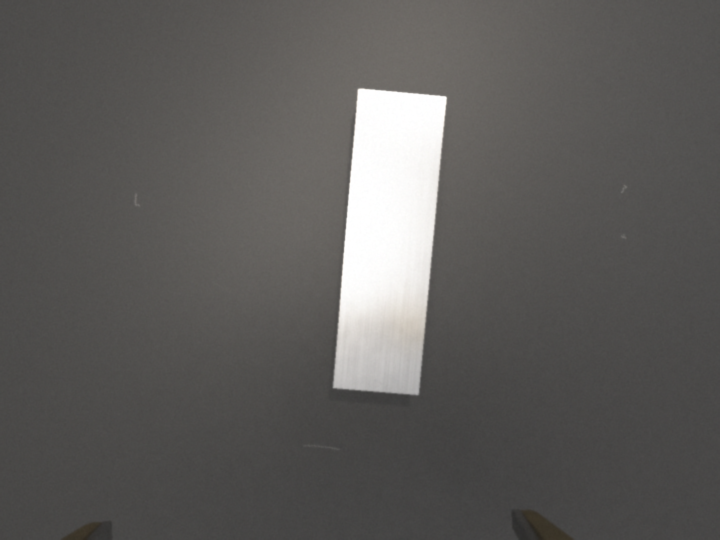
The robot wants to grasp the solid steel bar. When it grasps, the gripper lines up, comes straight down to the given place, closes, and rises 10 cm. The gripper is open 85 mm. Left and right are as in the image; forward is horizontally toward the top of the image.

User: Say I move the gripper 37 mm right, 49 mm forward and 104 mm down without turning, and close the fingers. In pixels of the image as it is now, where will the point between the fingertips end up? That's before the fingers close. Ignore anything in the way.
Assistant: (419, 274)

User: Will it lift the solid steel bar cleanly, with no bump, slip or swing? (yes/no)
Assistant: yes

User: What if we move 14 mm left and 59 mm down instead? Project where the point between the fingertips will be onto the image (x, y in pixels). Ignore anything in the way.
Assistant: (287, 423)

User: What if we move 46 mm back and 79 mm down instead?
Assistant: (331, 523)
